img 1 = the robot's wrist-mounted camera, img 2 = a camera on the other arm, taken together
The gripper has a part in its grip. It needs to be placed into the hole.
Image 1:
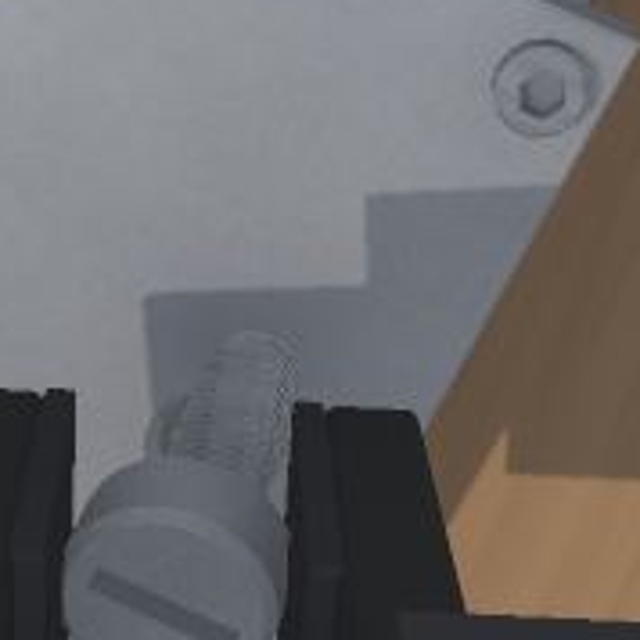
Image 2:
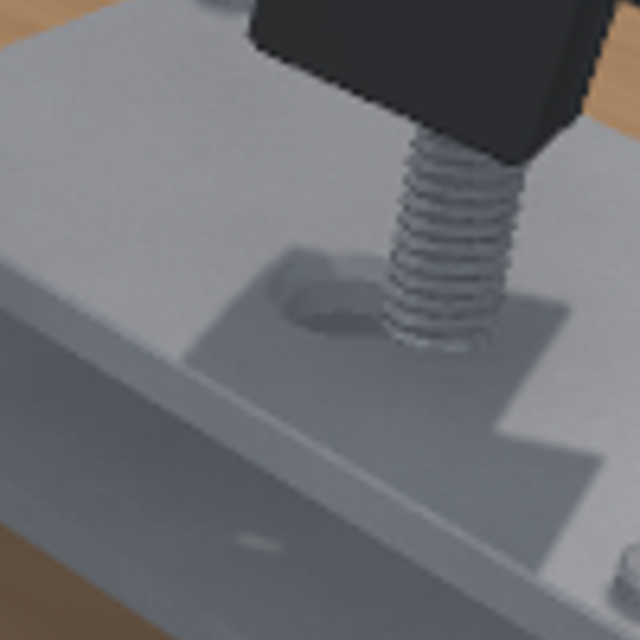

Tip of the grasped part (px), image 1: (254,373)
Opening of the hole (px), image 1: (213,450)
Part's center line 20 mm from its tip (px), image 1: (202,508)
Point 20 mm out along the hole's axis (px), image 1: (209,593)
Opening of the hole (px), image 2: (350,293)
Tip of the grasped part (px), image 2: (437,331)
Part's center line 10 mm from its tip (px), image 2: (462,188)
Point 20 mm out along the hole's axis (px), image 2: (373,24)
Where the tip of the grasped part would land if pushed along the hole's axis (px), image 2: (436,342)
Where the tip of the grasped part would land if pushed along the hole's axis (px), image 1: (254,368)
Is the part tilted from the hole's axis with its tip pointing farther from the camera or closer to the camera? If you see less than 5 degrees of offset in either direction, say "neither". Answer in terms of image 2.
Closer
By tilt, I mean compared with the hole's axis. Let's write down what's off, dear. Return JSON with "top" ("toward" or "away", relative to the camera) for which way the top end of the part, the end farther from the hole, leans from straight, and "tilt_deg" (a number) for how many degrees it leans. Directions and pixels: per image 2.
{"top": "away", "tilt_deg": 10}
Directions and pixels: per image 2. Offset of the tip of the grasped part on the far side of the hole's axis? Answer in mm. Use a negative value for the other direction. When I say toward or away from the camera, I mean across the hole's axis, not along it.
-5.7
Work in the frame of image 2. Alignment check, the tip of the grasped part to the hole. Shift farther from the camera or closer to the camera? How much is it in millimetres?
5.7 mm farther
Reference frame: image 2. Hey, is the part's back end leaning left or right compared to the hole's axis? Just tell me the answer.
Right
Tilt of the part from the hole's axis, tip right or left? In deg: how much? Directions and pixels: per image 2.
4 degrees left
